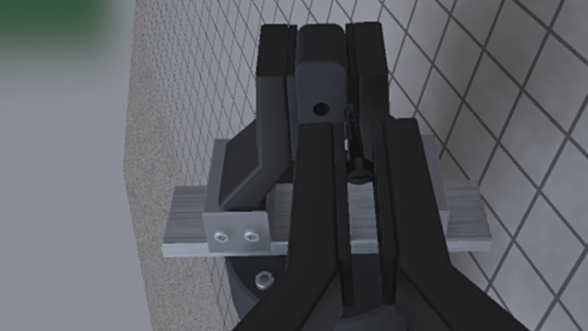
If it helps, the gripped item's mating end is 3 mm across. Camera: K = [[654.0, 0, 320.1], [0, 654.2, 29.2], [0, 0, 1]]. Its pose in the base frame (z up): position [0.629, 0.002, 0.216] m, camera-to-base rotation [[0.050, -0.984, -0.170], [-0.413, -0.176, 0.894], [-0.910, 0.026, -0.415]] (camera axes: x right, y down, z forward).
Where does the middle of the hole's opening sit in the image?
(321, 109)
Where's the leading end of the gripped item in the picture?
(349, 107)
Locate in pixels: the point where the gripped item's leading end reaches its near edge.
(349, 102)
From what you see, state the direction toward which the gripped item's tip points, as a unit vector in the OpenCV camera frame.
[-0.08, -0.65, 0.76]
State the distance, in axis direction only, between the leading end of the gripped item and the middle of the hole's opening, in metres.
0.0022
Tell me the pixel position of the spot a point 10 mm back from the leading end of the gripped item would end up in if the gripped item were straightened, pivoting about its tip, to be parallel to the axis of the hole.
(351, 137)
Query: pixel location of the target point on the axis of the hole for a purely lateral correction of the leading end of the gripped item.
(321, 115)
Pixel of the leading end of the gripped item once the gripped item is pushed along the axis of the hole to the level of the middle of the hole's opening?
(349, 100)
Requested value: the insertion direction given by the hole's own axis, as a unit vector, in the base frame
[0.37, 0.86, -0.36]
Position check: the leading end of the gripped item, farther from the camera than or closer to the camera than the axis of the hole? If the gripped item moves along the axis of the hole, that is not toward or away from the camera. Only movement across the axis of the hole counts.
Closer
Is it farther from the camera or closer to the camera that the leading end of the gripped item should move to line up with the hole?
Farther
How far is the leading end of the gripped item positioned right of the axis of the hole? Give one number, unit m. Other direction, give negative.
+0.0063
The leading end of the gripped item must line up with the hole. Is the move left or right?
Left
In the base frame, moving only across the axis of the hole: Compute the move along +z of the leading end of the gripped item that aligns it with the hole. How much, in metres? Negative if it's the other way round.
+0.0052
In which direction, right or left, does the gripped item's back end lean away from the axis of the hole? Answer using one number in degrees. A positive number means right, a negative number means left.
+4
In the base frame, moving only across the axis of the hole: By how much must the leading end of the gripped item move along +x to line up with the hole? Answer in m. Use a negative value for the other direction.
-0.0025
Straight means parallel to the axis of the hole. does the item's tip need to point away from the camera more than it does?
yes
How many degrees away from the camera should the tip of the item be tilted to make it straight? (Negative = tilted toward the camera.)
9°
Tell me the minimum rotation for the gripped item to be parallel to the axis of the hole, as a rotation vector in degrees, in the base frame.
[-4, 5, 7]
